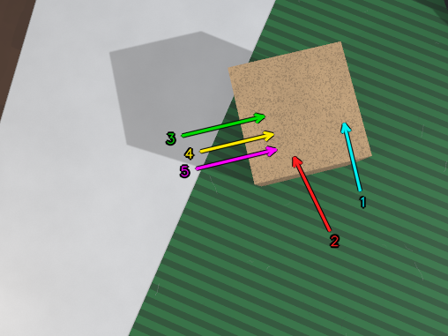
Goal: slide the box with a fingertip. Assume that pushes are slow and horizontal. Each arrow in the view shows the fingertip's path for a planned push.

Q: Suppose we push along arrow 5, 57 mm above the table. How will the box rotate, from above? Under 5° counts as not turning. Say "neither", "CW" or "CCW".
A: CCW
